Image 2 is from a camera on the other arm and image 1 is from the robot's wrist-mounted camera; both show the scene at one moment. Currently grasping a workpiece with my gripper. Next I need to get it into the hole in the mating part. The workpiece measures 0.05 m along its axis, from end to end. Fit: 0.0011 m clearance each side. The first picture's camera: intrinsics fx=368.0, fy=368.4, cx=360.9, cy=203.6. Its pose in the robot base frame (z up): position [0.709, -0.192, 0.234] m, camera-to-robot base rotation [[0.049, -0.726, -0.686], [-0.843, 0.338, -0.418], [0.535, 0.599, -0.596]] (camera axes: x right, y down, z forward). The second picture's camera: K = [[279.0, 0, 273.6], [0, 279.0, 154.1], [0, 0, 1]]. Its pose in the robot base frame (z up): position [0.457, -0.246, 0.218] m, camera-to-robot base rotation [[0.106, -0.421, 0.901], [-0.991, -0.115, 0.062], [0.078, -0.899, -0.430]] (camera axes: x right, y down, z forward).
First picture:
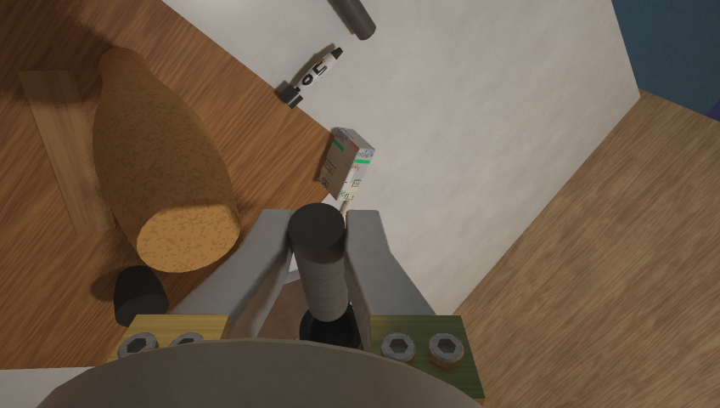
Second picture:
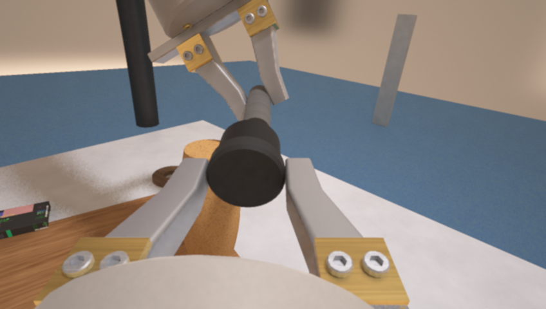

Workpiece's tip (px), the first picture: (327, 301)
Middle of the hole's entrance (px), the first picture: (331, 329)
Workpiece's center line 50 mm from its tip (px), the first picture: (316, 225)
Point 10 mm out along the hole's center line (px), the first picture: (330, 320)
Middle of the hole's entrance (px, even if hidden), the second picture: (250, 146)
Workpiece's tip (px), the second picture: (255, 131)
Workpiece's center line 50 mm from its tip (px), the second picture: (259, 96)
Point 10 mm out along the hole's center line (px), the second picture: (251, 135)
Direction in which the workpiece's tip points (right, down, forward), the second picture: [0.00, 0.53, -0.85]
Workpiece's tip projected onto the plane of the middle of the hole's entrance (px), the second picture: (253, 152)
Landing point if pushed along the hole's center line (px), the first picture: (330, 321)
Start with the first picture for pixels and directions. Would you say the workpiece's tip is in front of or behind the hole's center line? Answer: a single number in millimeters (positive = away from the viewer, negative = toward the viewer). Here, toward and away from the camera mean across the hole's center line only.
3.1
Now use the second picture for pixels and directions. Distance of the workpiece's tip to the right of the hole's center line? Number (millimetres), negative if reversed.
1.5
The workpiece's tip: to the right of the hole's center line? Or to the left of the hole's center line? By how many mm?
Right, 1.5 mm
